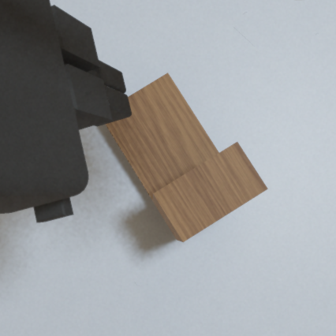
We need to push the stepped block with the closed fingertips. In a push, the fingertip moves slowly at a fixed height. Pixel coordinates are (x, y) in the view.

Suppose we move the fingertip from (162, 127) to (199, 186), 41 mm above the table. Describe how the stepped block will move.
It slides along with almost no turn.
